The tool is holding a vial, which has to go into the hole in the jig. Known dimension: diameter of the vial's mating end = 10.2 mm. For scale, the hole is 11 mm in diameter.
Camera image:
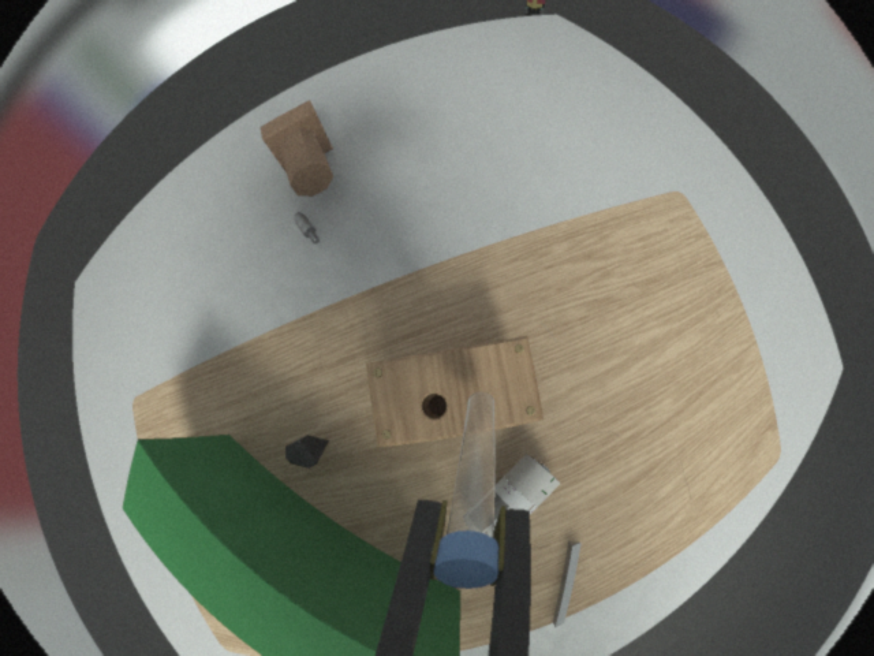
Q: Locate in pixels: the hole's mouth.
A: (434, 406)
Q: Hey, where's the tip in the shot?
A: (481, 402)
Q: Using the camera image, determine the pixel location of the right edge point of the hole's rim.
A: (446, 406)
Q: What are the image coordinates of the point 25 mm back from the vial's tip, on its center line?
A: (478, 439)
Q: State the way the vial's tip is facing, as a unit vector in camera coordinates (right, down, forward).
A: [0.16, -0.25, 0.95]
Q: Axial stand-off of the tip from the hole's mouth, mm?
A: Can't tell exactly when looking along the axis: about 6 to 21 mm. A look from the side would help.
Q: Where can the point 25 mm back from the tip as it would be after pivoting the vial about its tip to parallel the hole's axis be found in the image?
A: (486, 402)
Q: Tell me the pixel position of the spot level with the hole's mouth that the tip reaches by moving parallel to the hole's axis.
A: (479, 402)
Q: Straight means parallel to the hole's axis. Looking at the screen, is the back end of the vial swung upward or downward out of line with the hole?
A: downward
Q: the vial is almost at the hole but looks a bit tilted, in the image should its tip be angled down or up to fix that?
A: its tip should be angled down.
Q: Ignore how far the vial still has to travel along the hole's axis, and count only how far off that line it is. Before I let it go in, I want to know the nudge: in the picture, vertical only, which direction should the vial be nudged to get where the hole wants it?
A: Down
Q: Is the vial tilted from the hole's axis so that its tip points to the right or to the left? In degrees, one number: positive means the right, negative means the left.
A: 5
